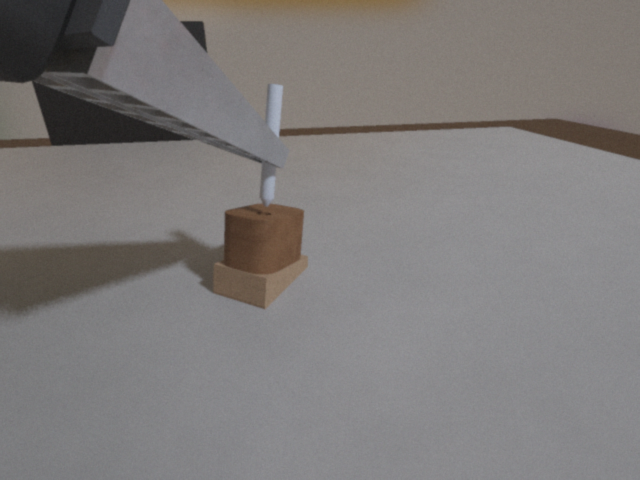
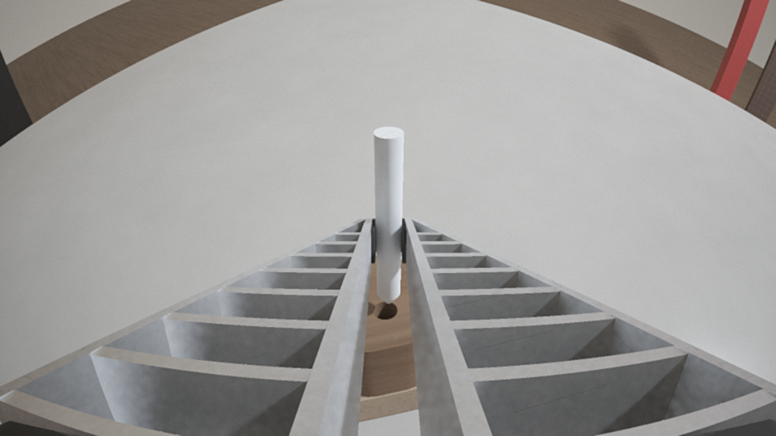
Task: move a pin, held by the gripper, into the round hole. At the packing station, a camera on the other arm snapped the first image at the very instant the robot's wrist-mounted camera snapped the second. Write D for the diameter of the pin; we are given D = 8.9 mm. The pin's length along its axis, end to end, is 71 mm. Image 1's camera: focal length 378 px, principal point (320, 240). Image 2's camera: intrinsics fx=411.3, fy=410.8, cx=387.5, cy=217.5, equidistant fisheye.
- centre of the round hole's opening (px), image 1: (263, 213)
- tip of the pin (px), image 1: (265, 206)
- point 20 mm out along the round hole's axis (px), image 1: (265, 182)
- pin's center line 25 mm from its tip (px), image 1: (269, 166)
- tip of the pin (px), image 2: (388, 301)
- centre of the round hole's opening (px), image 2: (385, 310)
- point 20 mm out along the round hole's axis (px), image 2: (383, 274)
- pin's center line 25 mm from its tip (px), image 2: (388, 253)
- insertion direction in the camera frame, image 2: [0.04, 0.82, 0.58]
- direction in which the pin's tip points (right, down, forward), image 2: [0.00, 0.82, 0.58]
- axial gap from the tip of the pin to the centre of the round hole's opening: 5.1 mm
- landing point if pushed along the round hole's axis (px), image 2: (388, 310)
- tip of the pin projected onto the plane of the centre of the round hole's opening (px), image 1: (265, 213)

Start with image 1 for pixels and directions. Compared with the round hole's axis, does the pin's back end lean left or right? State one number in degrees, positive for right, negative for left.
+1

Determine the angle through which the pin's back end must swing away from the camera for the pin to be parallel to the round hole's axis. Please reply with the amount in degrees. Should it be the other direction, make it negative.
+2

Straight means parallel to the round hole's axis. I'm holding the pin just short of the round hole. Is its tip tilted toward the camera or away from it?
Away from the camera.

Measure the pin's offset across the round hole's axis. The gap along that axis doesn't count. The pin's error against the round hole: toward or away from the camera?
Toward

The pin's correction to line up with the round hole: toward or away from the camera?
Away

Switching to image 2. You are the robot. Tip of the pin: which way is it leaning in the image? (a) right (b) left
b

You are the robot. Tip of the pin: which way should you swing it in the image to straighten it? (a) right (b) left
a

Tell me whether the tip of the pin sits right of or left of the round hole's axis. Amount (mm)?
1.5 mm right

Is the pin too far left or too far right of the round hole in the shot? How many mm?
Right, 1.5 mm
